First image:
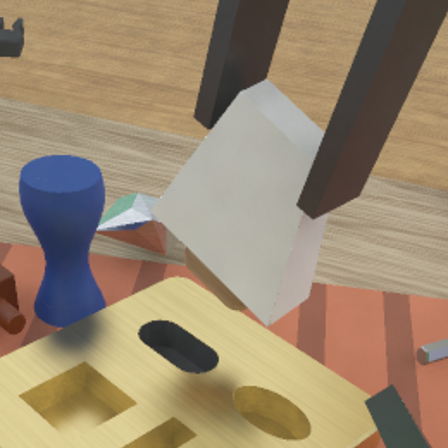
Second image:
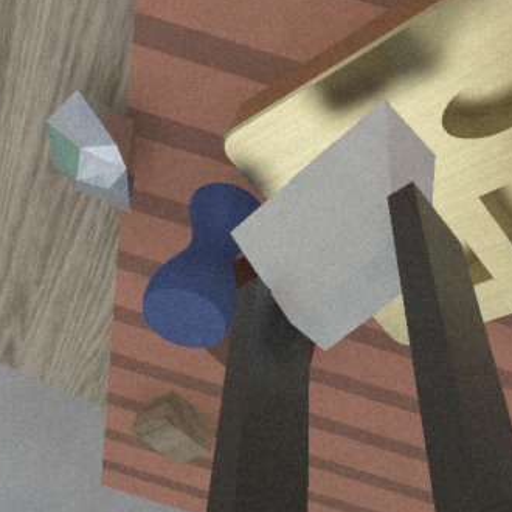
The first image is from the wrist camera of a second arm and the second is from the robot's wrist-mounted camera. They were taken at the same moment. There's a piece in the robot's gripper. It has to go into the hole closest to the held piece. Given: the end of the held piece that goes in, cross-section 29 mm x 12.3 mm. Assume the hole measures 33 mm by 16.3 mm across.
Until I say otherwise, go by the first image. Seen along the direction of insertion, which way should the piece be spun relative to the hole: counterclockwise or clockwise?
It should be spun clockwise.
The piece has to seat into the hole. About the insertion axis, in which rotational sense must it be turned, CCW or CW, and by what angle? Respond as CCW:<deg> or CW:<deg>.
CW:5
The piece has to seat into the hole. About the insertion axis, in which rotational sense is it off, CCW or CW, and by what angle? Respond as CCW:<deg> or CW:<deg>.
CCW:5
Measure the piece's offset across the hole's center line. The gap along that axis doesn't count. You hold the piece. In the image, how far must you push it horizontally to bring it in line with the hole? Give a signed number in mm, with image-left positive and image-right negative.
+11 mm
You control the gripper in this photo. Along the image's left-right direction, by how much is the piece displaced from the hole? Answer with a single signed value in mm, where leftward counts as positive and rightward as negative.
-11 mm
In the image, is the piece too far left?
No
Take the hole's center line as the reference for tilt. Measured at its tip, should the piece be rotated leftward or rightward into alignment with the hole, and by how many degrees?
Rightward, 13°
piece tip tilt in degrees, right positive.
-13
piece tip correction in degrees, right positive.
13
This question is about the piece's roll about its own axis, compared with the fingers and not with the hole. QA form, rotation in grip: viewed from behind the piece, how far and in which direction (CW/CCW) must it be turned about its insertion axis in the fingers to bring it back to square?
5° CW
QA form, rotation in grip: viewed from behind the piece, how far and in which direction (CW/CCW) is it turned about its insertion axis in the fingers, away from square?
5° CCW
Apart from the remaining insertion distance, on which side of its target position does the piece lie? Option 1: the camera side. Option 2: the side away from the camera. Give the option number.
2
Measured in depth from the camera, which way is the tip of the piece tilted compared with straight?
Away from the camera
